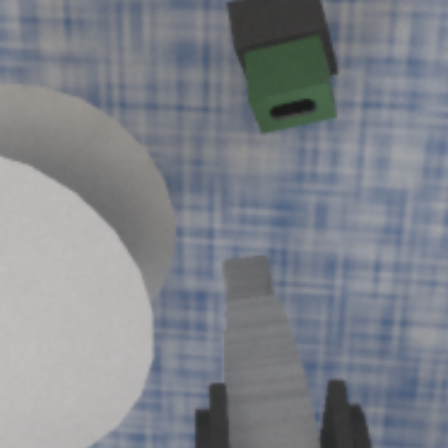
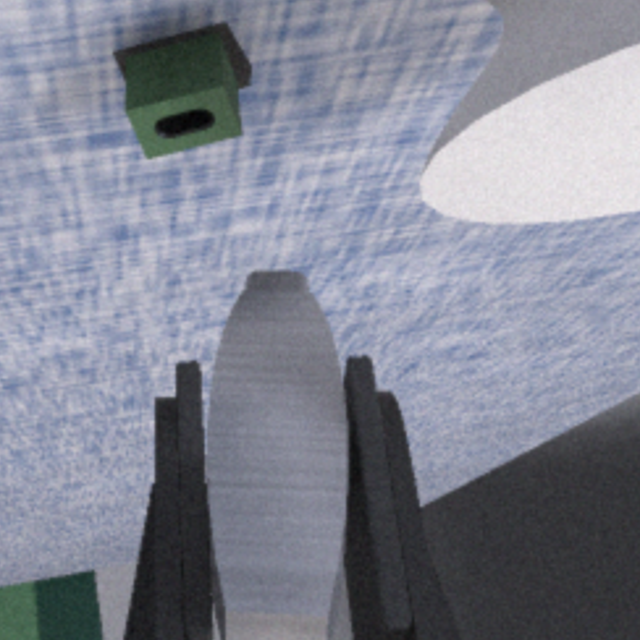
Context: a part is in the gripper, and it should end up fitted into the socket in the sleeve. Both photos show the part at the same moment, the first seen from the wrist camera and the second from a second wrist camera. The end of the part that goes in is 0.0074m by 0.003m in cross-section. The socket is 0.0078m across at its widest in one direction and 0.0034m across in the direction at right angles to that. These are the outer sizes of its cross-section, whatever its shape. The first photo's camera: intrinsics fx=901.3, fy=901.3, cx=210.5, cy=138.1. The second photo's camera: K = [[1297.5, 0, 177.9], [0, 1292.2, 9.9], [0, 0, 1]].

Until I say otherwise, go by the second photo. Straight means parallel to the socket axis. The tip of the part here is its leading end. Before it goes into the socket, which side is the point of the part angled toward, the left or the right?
It's angled toward the right.
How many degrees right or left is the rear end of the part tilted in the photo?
4° left.
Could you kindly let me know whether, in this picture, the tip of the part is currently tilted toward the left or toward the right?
The tip is tilted toward the right.
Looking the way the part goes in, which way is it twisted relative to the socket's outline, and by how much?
Clockwise, 17°
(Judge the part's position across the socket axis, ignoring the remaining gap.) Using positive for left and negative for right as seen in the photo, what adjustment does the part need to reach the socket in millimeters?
+10.2 mm
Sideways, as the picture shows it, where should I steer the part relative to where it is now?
Further left
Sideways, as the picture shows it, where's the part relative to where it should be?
Too far right
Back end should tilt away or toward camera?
away
